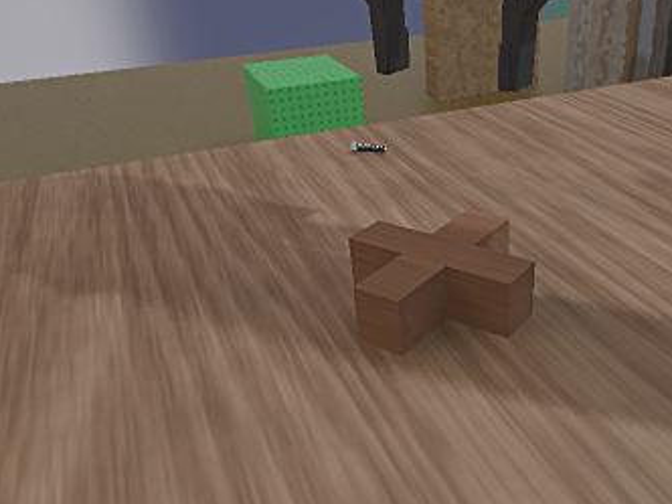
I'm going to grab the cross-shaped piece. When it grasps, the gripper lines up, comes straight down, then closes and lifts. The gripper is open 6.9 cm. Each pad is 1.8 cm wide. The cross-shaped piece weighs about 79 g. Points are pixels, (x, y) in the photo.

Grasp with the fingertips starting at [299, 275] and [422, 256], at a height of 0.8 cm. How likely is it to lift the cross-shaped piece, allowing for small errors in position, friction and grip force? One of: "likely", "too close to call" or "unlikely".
unlikely
